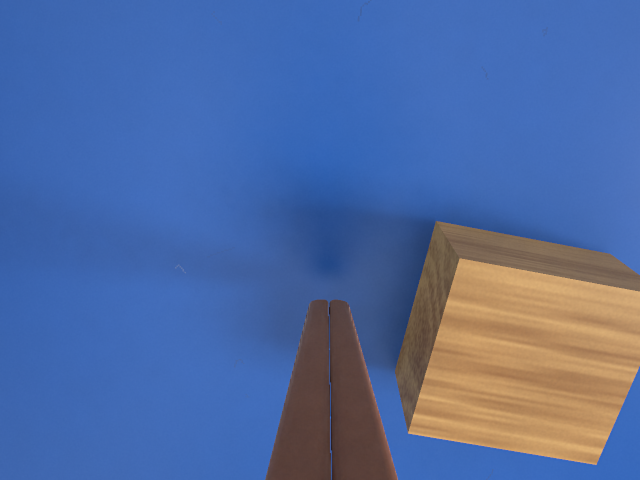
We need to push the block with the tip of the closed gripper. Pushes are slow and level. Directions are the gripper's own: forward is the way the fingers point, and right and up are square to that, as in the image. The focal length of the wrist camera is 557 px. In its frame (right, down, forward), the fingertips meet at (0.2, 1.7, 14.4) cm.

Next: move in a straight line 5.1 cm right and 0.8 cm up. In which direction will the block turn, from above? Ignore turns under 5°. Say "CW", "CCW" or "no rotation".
CW
